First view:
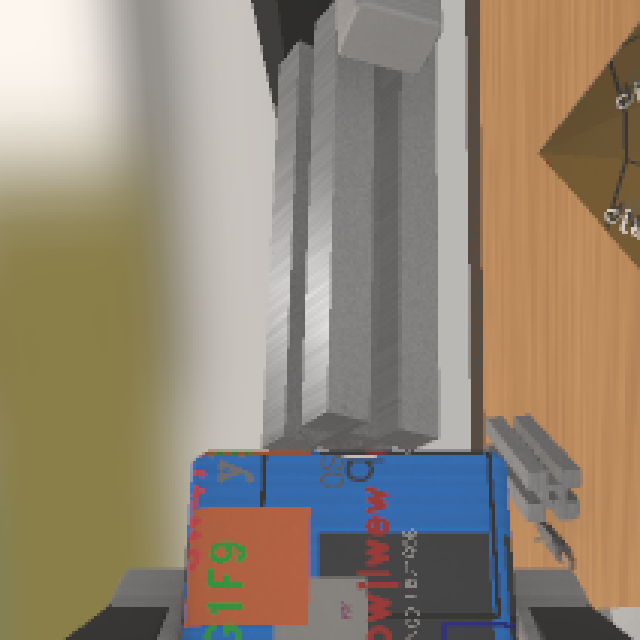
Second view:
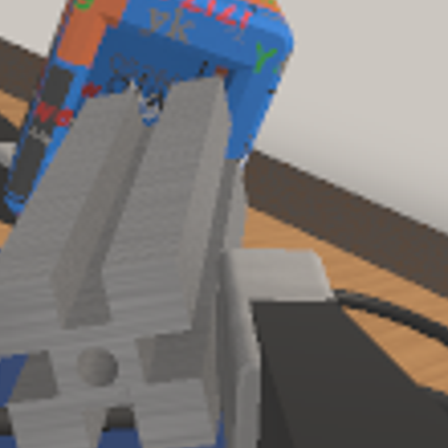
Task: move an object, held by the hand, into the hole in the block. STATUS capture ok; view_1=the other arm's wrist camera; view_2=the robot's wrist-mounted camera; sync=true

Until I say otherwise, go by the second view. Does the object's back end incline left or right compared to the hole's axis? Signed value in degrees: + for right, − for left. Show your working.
Leading end at [167, 151]
50 mm back along its center line: [124, 282]
If it were straight, that would be at [182, 295]
The difference has a component of 56.6 px left
At about 8.8 px/mm, that's 56.6 / 8.8 = 6.4 mm
Its back end leans asin(6.4 / 50) = 7° that way, so its leading end points right
Final answer: -7
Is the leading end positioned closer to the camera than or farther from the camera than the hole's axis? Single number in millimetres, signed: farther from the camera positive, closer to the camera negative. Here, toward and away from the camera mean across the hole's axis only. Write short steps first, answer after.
The second view: leading end at [167, 151], hole at [147, 114]
The first view: leading end at [348, 443], hole at [339, 494]
Let g be the gap along the axis, d the offset away from the second view's camera, and s the offset to the right in the second view
s ≈ 2.6 mm
In the second view it looks 5.7 mm out along the axis: 0.3 g + 0.95 d - 0.02 s = 5.7
In the first view it looks 8.0 mm out along the axis: 0.91 g - 0.17 d - 0.37 s = 8.0
Solving: g = 10.4 mm, d = 2.8 mm
Final answer: +2.8
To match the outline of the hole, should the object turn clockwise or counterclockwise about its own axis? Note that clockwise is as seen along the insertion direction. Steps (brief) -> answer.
Across its leading end, its midline runs from [101, 162] to [234, 140]
Matched to the hole, that would run from [104, 126] to [231, 177]
So it's rolled about 33° counterclockwise
Final answer: clockwise
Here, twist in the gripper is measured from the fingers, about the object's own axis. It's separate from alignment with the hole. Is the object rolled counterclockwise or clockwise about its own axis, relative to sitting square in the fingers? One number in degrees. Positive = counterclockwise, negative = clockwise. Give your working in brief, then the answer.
Across its leading end, its midline runs from [101, 162] to [234, 140]
Square in the fingers, that would run from [100, 147] to [235, 155]
So it's rolled about 13° counterclockwise
Final answer: +13
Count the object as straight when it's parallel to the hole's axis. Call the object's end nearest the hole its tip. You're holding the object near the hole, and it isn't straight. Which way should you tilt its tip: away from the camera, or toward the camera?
toward
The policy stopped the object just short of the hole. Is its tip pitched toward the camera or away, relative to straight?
Its tip is pitched away from the camera.
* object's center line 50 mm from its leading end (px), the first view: [354, 163]
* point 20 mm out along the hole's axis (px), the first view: [339, 377]
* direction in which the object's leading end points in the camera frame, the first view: [-0.02, 0.95, -0.31]
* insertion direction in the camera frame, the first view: [0.00, 0.90, -0.43]
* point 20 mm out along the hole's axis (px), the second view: [150, 157]
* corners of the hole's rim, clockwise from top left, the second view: [106, 28], [237, 75], [186, 197], [59, 153]
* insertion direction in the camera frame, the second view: [0.00, -0.32, 0.95]
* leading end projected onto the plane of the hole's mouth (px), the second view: [165, 129]
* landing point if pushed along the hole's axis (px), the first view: [348, 504]
